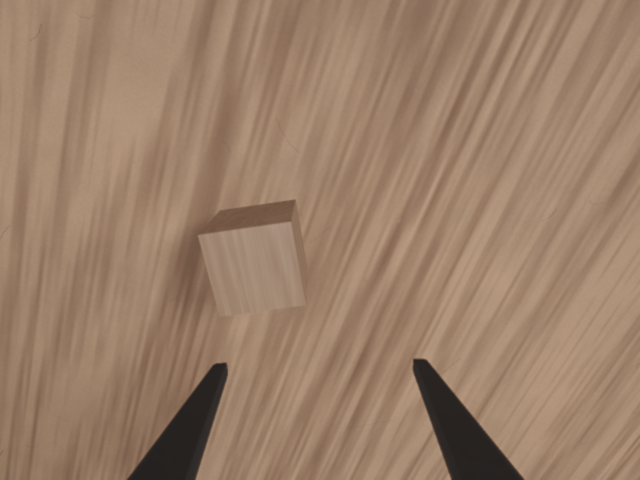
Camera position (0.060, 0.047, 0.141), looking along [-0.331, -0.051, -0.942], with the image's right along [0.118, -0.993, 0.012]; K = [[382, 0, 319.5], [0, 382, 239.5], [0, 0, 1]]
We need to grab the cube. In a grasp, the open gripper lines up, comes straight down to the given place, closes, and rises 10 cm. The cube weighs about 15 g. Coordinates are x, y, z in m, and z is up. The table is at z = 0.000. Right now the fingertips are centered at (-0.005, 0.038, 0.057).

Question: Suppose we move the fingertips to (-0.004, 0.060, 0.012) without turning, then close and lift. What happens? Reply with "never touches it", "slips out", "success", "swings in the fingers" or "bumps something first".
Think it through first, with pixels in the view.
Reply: Open fingertips: (194, 282) and (326, 280)
Their height above the table: 0.012 m
Way in: clear.
The fingers overlap it by 0.017 m from their tips.
Width at the pads: 0.029 m
Once gripped, the pads press on it head-on.
Weight: about 15 g
Center of mass: (260, 254), 0.013 m horizontally from the middle of where it's gripped
The pads can hold that.
Answer: success

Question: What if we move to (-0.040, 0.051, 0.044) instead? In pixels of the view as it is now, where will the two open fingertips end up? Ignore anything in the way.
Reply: (192, 427) and (343, 423)

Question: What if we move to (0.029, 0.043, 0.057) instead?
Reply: (215, 246) and (424, 242)

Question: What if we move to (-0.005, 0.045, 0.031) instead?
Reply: (223, 314) and (373, 311)

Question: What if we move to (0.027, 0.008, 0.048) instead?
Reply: (355, 257) and (542, 253)

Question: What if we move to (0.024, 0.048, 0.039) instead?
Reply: (209, 238) and (384, 235)

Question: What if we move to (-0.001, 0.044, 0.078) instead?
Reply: (178, 413) and (414, 407)
